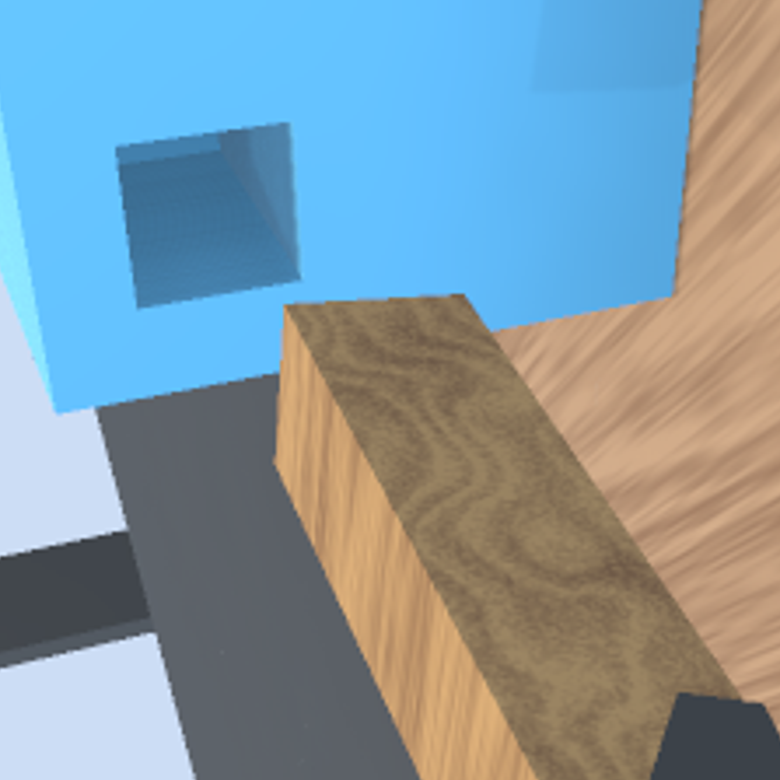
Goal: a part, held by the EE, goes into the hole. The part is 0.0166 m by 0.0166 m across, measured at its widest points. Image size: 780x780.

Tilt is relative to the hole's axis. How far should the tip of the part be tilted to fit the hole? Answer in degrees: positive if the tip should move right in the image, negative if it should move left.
-2°
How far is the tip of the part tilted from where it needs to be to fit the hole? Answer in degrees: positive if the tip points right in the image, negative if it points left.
+2°
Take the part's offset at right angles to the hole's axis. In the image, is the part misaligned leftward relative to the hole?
No
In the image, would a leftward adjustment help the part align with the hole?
Yes
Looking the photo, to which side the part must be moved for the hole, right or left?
Left
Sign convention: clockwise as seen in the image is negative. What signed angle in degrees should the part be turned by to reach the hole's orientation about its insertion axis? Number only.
7
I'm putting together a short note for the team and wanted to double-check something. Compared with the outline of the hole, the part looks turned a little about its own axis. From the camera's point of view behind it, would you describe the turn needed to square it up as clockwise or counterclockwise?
Counterclockwise
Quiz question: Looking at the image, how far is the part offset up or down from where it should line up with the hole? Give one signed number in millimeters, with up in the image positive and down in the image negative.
+2 mm
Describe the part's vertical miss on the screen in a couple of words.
Too far up
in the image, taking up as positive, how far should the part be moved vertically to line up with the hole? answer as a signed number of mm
-2 mm
